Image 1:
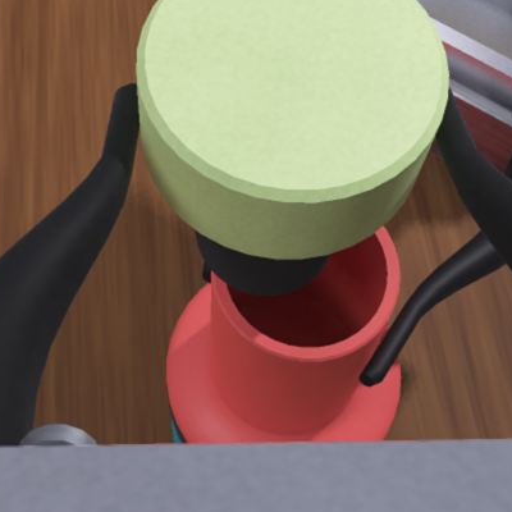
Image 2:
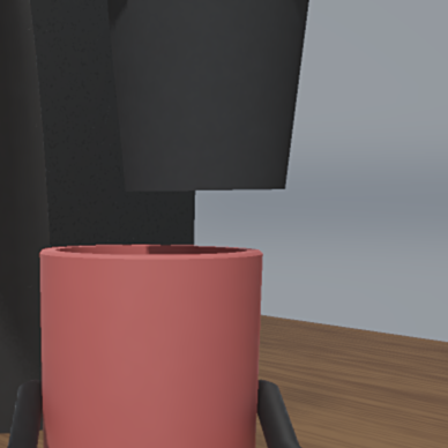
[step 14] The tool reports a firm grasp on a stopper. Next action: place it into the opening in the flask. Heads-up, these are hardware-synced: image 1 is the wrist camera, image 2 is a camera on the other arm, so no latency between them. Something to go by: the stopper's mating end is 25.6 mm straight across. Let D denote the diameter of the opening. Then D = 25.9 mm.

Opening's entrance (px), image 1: [305, 267]
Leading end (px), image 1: [265, 229]
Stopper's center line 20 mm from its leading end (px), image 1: [275, 167]
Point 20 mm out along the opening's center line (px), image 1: [317, 213]
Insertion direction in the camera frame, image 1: [-0.02, 0.53, 0.85]
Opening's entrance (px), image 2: [150, 249]
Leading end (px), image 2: [204, 190]
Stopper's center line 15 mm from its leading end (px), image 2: [206, 72]
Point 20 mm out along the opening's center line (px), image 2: [152, 93]
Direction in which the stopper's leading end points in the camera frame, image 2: [0.01, 0.97, 0.24]
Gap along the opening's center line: 7.8 mm
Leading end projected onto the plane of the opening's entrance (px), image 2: [203, 249]
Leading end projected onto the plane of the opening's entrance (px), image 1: [262, 249]

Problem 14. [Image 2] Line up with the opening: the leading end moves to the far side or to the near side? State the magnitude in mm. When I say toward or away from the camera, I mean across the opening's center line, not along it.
1.9 mm to the near side

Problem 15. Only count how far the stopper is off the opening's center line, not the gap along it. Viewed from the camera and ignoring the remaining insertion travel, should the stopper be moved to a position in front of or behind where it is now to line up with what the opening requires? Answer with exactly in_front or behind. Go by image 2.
in_front

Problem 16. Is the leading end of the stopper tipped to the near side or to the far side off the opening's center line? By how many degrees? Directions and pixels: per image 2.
1 degree to the far side
